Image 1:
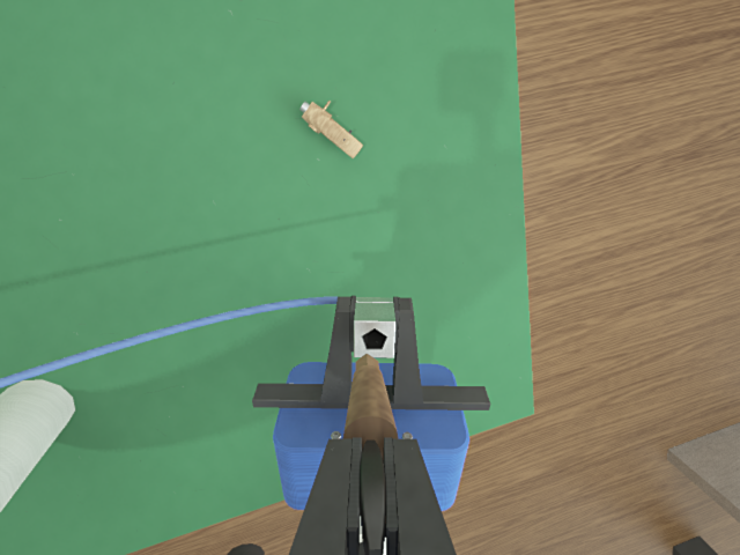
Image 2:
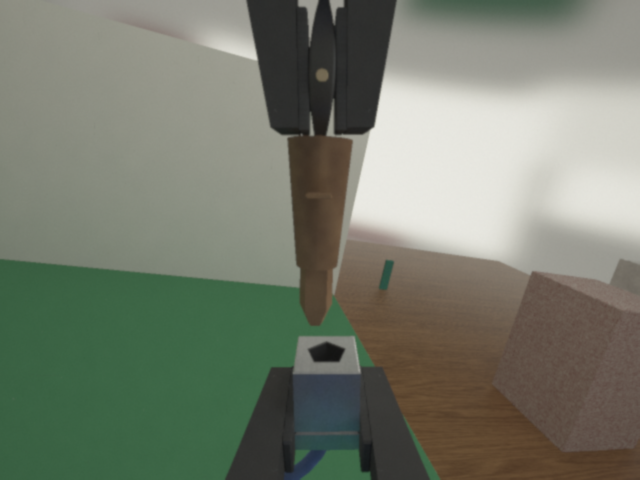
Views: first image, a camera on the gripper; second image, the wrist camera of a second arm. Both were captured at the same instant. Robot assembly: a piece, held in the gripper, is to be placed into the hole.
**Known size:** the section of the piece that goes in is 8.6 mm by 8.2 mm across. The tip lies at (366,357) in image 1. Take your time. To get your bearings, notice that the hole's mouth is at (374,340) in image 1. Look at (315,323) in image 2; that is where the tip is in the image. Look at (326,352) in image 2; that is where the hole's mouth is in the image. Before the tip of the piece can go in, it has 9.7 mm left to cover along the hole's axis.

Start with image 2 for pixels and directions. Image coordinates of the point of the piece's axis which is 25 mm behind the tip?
(317,228)

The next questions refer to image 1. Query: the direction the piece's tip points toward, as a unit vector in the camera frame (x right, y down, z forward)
[-0.05, -0.32, 0.95]

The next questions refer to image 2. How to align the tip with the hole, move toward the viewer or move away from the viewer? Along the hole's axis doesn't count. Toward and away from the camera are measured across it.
Away

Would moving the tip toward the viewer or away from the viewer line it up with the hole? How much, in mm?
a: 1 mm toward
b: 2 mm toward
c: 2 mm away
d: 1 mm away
c

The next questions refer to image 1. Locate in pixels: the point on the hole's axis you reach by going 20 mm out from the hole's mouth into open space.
(374,369)

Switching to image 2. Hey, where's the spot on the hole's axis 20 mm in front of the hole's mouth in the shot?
(326,283)

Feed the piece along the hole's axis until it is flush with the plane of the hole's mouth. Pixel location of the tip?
(315,356)

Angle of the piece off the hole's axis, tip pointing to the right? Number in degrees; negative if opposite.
-2

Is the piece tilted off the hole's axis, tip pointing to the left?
Yes

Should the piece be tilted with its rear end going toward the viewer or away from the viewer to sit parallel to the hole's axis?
Toward

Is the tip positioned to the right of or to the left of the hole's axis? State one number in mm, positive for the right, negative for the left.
-3

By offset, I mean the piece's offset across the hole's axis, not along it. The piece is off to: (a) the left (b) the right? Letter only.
a

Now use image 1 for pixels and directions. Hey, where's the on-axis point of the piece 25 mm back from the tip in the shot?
(368,399)

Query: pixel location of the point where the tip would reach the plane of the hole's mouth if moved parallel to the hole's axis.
(367,344)
